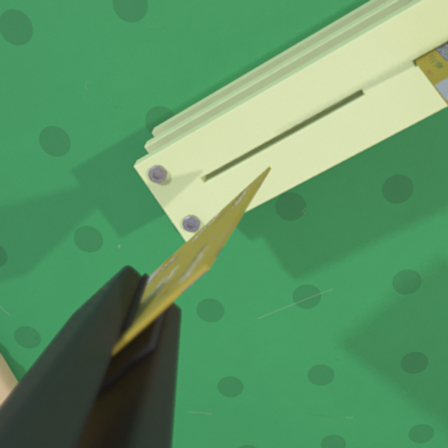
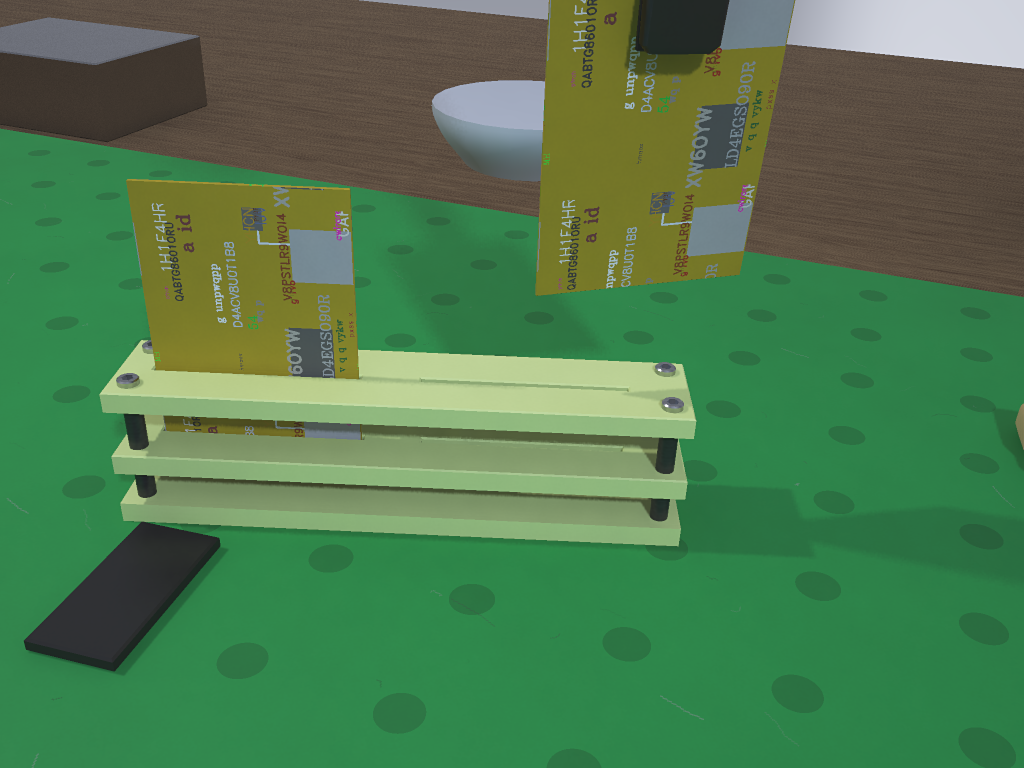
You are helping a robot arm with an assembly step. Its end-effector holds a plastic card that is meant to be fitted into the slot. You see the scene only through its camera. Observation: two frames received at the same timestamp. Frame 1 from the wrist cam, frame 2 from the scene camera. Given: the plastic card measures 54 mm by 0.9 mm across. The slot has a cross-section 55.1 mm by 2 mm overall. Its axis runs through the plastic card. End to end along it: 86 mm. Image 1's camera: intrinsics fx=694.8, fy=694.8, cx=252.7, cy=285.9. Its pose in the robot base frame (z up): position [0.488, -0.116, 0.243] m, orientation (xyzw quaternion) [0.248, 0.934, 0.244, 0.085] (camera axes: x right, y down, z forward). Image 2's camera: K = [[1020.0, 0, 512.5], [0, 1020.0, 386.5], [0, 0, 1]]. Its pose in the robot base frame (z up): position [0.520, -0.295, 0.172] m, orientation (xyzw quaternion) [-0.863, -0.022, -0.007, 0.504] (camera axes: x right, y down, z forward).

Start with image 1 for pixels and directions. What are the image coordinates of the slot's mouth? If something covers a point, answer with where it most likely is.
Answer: (279,138)

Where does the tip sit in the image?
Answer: (199,231)

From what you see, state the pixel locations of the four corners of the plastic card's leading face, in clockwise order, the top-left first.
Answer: (137,286), (265,169), (267,171), (139,289)

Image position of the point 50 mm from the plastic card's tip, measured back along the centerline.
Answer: (151,293)

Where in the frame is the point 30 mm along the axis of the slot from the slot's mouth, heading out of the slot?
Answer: (279,174)

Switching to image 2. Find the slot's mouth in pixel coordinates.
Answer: (524,384)

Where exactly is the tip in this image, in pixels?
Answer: (638,284)

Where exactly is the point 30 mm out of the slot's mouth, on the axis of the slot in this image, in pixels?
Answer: (529,279)

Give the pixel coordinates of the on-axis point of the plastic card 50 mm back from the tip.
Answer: (662,100)

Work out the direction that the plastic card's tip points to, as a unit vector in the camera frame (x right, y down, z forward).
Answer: [-0.02, 0.76, 0.65]

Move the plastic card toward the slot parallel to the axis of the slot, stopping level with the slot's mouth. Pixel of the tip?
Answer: (629,380)

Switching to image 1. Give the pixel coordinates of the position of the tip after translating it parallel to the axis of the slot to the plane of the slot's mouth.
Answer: (209,193)

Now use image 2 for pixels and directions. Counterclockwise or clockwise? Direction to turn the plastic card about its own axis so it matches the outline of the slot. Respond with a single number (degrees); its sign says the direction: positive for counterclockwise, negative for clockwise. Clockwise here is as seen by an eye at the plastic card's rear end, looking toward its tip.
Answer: -13.8

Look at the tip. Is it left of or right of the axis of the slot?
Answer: right

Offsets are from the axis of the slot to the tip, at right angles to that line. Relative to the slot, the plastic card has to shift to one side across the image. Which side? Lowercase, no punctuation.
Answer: left

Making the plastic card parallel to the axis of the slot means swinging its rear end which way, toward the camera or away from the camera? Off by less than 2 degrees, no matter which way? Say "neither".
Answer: away

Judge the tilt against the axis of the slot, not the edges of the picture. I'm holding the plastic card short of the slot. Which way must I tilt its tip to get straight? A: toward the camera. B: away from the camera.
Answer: A

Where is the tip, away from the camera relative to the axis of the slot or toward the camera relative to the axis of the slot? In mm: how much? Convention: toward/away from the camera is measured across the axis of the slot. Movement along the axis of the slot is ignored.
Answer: away, 6.1 mm

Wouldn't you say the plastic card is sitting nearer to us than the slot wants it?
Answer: No
